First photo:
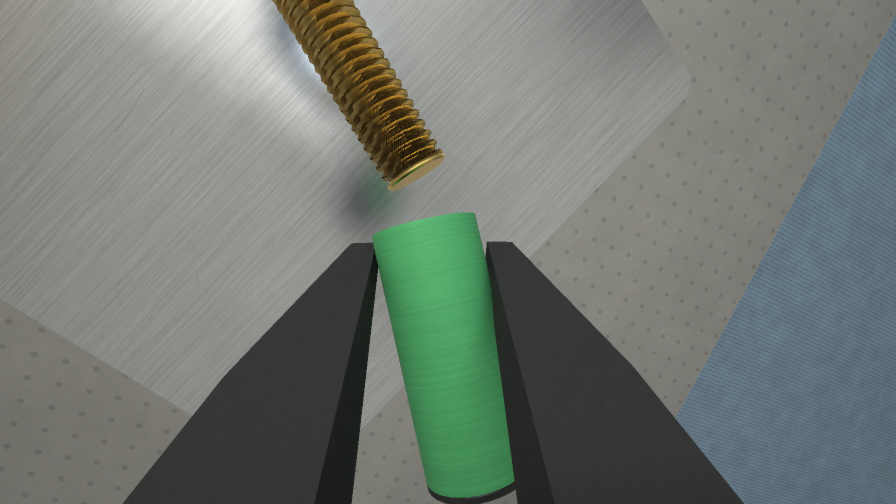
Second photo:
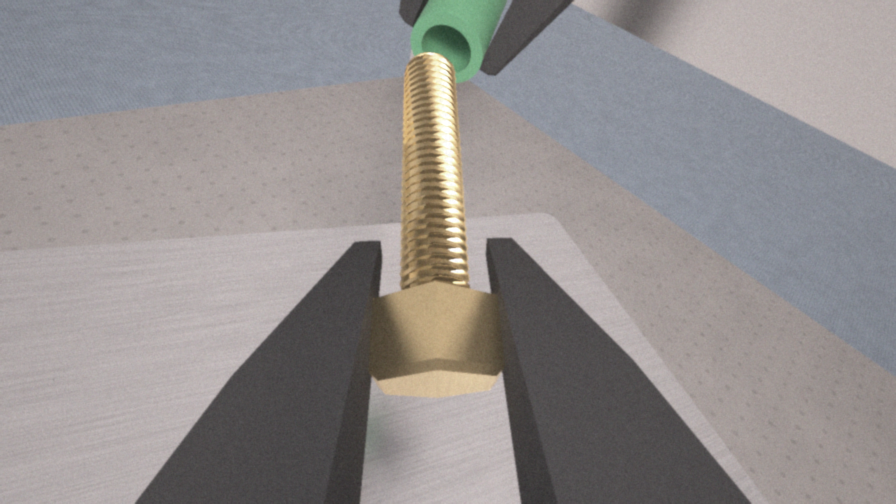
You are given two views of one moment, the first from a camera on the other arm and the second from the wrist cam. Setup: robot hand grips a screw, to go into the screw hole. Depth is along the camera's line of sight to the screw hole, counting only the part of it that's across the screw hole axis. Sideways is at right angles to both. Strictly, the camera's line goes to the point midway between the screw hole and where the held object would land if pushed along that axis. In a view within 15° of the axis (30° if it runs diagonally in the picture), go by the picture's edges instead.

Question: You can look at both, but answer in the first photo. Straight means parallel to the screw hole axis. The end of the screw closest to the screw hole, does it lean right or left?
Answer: It leans right.
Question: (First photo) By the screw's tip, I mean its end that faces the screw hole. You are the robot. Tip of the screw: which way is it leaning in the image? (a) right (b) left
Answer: a
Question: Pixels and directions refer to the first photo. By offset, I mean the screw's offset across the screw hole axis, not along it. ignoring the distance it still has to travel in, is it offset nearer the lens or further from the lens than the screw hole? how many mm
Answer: further from the lens, 0.9 mm
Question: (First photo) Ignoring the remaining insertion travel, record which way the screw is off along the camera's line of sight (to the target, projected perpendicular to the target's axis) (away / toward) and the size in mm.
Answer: Away, 0.9 mm
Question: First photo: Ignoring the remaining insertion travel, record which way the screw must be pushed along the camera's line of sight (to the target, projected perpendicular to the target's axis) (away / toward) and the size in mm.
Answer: Toward, 0.9 mm
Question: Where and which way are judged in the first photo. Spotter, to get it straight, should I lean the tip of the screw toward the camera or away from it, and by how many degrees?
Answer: Toward the camera, 6°
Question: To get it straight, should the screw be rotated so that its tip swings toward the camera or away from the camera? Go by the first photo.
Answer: Toward the camera
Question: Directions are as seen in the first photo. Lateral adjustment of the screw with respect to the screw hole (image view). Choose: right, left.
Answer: Left
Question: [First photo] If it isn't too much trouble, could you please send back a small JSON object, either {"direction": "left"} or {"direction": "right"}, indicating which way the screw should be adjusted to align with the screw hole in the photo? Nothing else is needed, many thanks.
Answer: {"direction": "left"}
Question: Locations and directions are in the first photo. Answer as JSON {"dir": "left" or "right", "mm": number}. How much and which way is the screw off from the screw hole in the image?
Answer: {"dir": "right", "mm": 1.7}
